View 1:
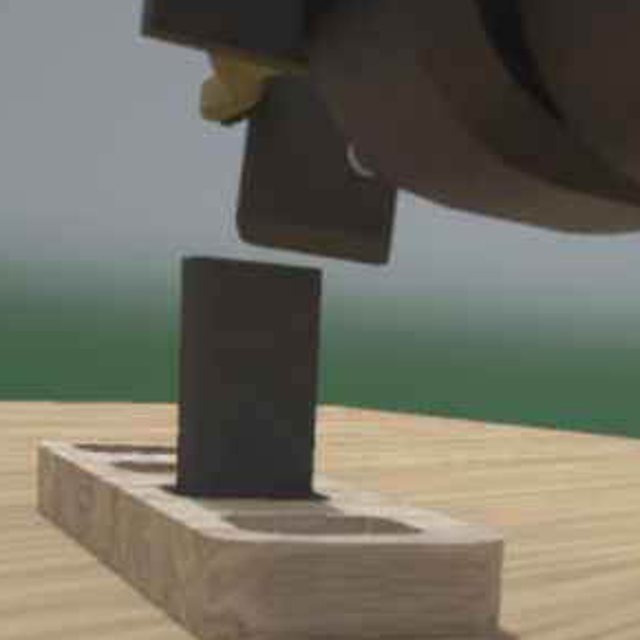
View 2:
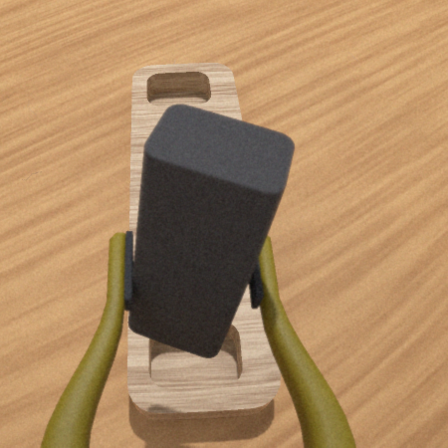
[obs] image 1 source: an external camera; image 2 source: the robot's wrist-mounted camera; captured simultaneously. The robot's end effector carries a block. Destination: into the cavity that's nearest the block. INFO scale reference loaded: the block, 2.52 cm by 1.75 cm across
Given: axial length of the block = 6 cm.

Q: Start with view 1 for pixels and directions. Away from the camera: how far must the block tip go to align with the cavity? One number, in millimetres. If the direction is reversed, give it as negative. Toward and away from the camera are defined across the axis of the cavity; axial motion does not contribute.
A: 5.9
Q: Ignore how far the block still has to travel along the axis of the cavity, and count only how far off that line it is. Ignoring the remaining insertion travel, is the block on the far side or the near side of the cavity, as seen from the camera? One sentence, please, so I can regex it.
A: It is on the near side.
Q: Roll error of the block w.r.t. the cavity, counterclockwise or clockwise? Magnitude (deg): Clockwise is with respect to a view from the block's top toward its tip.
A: 21 deg clockwise
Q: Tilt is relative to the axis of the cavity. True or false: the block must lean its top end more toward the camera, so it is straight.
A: True
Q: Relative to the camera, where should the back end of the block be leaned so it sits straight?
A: Toward the camera
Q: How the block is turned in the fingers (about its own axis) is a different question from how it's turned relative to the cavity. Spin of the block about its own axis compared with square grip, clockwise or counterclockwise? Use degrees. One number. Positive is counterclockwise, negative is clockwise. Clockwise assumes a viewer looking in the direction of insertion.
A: -21
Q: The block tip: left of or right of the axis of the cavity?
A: Left
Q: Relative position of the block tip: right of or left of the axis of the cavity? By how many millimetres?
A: 3.3 mm left
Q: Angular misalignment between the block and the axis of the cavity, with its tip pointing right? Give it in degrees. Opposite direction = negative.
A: -5
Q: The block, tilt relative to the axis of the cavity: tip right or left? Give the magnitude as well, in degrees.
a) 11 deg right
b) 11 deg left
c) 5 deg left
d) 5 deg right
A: c
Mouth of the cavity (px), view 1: [322, 524]
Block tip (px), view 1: [314, 242]
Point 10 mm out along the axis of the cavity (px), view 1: [324, 468]
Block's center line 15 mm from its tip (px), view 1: [325, 154]
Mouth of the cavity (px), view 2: [195, 354]
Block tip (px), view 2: [180, 319]
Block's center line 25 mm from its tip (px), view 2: [194, 264]
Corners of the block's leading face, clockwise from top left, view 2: [148, 279], [233, 308], [215, 362], [124, 329]
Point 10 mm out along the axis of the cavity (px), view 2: [195, 346]
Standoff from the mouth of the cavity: 47.9 mm
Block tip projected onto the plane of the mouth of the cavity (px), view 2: [181, 366]
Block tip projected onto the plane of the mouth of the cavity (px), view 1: [302, 527]
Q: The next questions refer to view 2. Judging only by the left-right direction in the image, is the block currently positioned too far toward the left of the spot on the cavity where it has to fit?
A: Yes
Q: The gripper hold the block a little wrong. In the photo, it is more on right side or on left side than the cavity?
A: Left side
